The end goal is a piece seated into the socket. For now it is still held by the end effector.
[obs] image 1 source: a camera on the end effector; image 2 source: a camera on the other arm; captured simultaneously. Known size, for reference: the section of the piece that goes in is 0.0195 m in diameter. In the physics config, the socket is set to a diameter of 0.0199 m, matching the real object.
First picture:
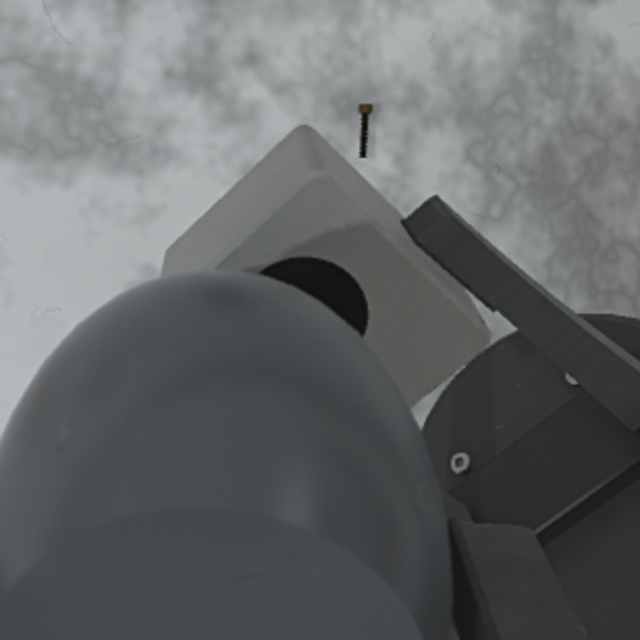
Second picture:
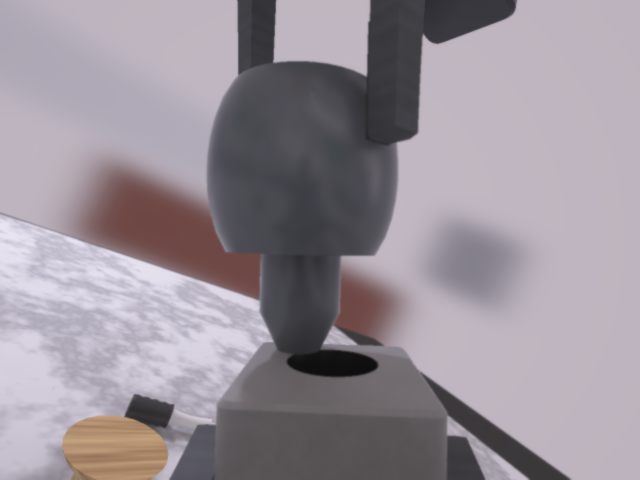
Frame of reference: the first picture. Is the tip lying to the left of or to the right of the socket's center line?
Left

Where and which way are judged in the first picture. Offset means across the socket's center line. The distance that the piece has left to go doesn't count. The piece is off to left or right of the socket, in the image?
Left

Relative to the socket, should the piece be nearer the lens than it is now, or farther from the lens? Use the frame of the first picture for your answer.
Farther

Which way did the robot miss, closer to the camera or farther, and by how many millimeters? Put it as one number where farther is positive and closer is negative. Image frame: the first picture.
-2 mm

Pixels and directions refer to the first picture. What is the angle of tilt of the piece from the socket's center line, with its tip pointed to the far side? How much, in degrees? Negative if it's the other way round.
0
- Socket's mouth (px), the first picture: [302, 316]
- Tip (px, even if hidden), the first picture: [220, 311]
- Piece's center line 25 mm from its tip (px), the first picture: [216, 411]
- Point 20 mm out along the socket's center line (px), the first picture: [314, 393]
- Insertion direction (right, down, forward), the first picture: [0.04, -0.28, 0.96]
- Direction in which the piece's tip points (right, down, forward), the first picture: [0.04, -0.28, 0.96]
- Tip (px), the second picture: [298, 348]
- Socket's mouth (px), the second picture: [332, 361]
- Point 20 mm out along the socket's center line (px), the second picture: [334, 269]
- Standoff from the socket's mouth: 0 mm
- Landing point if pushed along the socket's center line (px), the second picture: [298, 348]
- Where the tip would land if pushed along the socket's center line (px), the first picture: [220, 311]
